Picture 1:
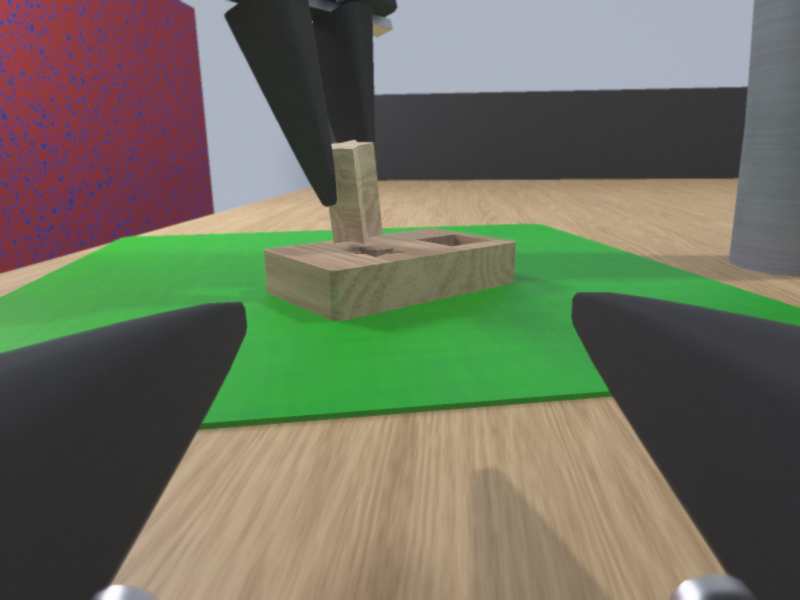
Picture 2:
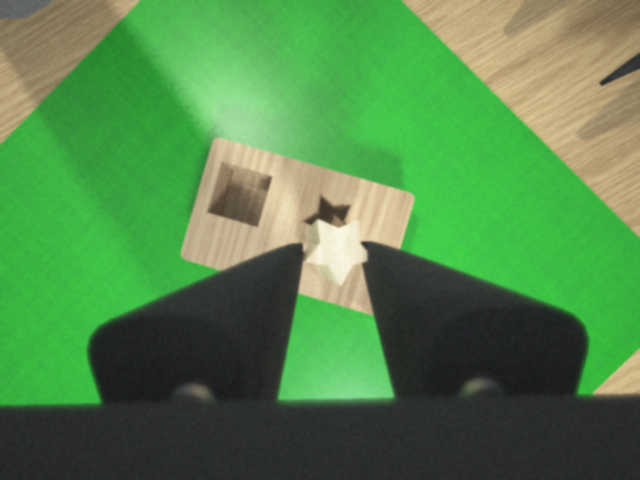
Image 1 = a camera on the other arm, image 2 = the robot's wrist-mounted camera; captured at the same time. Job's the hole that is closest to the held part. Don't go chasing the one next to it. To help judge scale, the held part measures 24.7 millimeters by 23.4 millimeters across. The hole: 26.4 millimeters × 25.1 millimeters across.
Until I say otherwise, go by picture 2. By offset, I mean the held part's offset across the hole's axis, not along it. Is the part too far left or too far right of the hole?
left
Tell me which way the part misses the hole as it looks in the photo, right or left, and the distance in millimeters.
Left, 4.2 millimeters
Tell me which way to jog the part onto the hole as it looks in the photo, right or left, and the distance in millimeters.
Right, 4.2 millimeters
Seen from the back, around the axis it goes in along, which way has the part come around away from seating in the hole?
Counterclockwise
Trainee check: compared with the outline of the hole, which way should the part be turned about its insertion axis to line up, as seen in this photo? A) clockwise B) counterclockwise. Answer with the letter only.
A
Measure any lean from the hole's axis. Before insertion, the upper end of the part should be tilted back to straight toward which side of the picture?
Left
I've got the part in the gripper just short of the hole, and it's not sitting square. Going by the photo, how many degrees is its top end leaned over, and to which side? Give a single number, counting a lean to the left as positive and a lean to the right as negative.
-10.7°
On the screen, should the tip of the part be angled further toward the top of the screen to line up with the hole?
Yes
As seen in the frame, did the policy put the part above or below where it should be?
Below
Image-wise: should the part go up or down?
Up
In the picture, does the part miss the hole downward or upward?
It misses downward in the picture.
